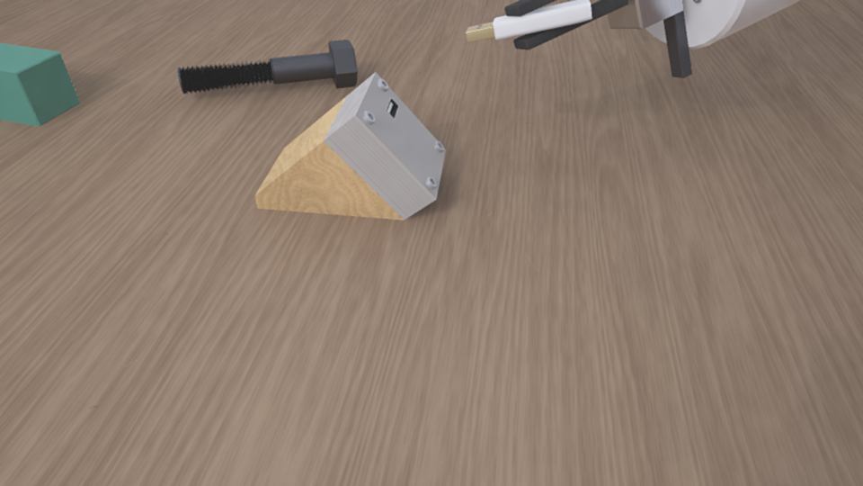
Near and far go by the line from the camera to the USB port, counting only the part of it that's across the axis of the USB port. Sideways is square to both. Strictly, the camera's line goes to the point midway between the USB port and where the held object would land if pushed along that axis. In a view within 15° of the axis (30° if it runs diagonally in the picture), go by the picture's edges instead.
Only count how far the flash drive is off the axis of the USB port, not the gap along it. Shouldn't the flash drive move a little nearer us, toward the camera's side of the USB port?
Yes
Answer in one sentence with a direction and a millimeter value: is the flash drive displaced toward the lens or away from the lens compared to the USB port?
It is displaced 15.9 mm away from the lens.
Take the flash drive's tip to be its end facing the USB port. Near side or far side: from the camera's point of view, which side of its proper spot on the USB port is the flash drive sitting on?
Far side
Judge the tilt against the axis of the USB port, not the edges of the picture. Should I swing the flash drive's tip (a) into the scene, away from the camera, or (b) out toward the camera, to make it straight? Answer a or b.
a
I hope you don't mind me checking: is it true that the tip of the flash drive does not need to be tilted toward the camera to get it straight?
Yes
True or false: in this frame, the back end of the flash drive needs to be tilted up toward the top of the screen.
True
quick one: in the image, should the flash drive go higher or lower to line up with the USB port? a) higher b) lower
b
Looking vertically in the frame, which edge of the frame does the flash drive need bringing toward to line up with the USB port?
The bottom edge
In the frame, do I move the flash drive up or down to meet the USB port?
down
